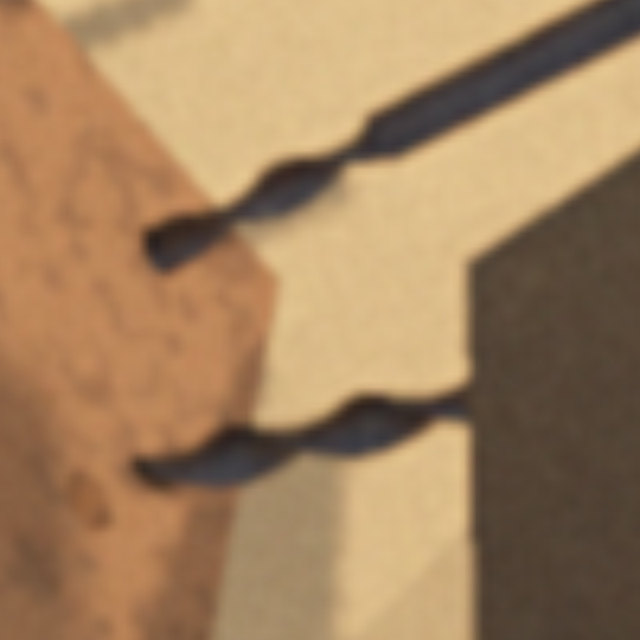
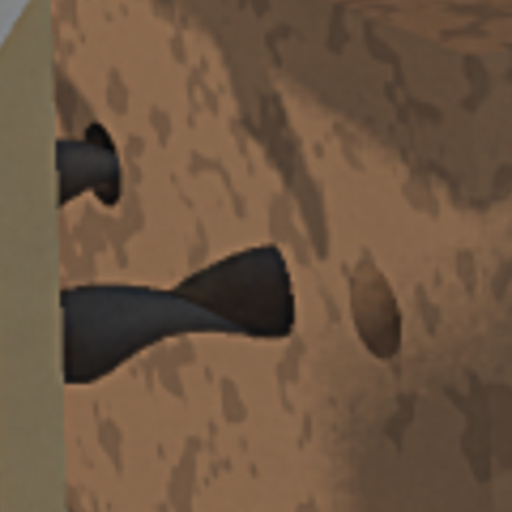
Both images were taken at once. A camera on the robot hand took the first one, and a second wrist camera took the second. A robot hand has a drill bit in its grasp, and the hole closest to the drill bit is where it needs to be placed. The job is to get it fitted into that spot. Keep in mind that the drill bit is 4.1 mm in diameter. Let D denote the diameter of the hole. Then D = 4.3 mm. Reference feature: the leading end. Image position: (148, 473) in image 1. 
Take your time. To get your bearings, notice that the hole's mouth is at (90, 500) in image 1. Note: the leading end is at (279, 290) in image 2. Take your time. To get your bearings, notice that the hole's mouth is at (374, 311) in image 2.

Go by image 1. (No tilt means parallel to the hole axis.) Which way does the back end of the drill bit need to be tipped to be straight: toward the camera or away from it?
The back end needs to be tipped away from the camera.

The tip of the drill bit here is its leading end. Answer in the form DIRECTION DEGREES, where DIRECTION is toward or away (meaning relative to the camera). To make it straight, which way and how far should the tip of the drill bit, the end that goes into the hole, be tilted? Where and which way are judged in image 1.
toward 7

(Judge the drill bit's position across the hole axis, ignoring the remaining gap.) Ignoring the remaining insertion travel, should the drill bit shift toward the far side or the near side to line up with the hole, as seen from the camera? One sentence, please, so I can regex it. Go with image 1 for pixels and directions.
It should shift toward the near side.

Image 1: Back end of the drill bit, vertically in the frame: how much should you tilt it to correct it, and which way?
9°, up
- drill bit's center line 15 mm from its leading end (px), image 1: (335, 430)
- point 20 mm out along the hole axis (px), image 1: (341, 387)
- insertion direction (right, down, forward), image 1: [-0.77, 0.46, 0.46]
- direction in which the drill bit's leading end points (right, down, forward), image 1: [-0.75, 0.31, 0.59]
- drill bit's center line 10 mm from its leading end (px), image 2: (92, 332)
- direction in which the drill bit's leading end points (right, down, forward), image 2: [0.88, -0.11, 0.46]
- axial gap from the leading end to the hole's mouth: 3.6 mm
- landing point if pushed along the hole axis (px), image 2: (352, 275)
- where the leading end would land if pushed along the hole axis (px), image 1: (105, 492)

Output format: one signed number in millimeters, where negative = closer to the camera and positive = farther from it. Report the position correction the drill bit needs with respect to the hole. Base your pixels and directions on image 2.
-1.2

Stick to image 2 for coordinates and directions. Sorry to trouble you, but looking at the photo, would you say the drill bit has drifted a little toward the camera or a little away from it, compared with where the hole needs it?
away
